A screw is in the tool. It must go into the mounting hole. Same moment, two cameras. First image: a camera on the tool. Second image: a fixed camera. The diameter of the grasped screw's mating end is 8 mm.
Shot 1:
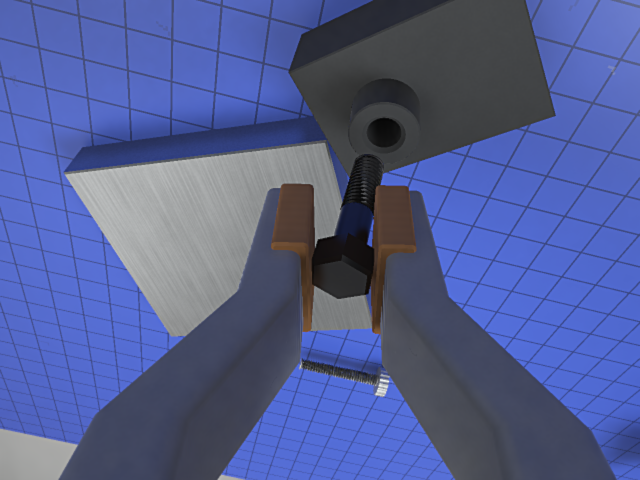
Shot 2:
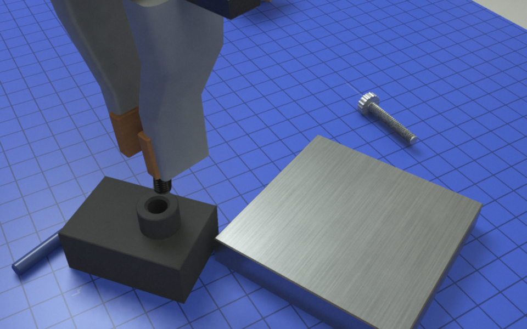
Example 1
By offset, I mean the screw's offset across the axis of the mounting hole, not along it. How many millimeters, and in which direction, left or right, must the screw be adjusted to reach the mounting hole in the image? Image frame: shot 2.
3.3 mm, left

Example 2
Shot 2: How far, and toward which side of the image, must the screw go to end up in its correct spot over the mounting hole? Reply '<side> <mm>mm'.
left 3.3mm

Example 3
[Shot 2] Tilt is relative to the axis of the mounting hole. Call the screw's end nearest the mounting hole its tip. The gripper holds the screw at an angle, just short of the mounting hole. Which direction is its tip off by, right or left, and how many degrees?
Left, 5 degrees

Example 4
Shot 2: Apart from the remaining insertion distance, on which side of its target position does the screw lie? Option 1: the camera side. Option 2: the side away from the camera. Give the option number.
1

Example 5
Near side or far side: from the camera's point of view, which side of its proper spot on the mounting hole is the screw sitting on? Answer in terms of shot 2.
Near side
